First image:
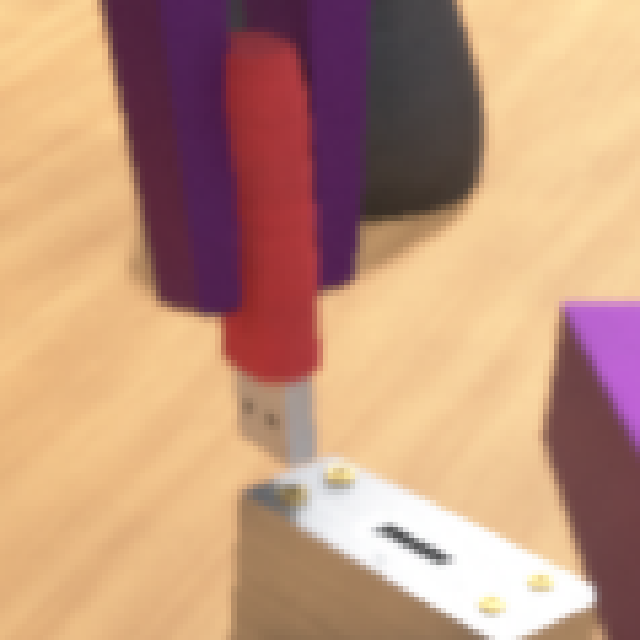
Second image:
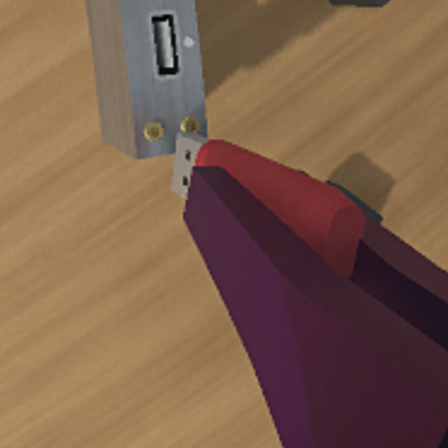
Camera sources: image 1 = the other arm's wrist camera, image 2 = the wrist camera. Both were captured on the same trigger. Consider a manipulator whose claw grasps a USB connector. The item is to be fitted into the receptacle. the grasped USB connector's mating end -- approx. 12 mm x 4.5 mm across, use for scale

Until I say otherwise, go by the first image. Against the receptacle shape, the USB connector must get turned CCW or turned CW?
CCW

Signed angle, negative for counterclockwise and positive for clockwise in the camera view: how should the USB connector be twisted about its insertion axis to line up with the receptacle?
-9.6°

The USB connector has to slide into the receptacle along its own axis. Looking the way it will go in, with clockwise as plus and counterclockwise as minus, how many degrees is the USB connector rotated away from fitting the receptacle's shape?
+9.6°

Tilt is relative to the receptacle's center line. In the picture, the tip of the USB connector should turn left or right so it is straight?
left

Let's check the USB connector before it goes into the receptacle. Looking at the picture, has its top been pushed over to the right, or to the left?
Left

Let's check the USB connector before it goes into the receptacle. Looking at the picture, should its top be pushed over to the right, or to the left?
Right

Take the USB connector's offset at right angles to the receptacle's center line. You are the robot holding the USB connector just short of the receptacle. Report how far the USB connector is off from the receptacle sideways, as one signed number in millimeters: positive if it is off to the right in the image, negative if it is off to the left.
-18 mm

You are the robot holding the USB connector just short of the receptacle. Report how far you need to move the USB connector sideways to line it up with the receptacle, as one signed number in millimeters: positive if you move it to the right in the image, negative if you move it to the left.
+18 mm

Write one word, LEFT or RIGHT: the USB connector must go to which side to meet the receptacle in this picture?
RIGHT

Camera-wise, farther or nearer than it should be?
Farther
